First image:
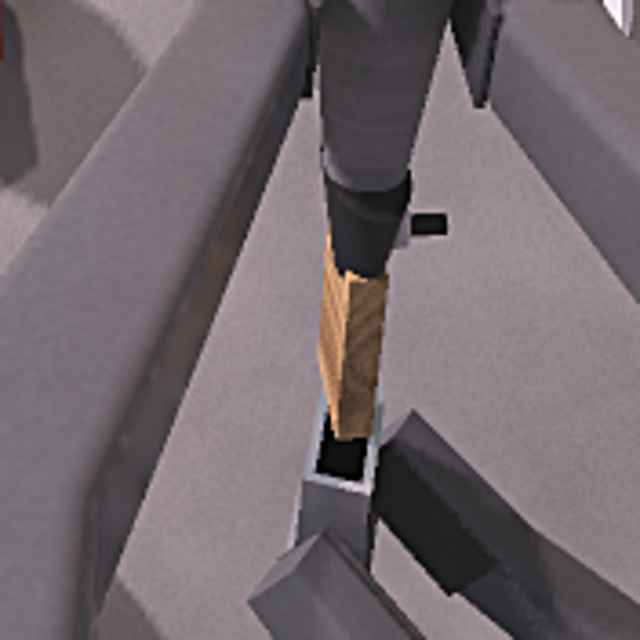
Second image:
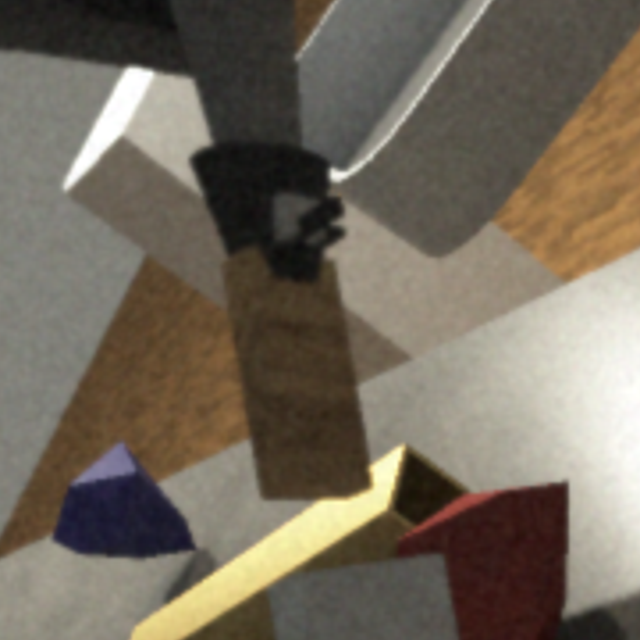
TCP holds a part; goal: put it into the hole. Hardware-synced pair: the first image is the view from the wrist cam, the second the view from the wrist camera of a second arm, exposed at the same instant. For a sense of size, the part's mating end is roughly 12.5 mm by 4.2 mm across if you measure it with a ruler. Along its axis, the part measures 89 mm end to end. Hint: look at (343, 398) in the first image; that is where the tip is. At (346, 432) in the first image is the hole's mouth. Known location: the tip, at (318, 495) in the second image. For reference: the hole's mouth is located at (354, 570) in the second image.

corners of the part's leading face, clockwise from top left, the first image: (318, 362), (351, 360), (370, 437), (335, 439)
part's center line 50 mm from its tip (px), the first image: (376, 55)
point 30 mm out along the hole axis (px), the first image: (371, 255)
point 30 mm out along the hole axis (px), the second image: (303, 286)
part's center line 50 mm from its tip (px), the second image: (239, 35)
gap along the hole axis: 8.3 mm
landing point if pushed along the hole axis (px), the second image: (333, 574)
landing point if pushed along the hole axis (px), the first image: (337, 444)
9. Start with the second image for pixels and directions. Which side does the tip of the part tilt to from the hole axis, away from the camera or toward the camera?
toward
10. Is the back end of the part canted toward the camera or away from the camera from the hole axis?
away
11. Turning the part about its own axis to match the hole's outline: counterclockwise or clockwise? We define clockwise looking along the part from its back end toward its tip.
clockwise
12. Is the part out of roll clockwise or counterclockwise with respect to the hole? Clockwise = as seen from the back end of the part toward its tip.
counterclockwise
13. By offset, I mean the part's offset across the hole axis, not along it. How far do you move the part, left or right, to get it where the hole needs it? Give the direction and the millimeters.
2.2 mm right
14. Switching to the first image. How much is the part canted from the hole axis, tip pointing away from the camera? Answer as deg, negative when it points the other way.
-1
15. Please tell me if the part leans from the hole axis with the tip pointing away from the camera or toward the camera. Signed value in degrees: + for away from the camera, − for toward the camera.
-1
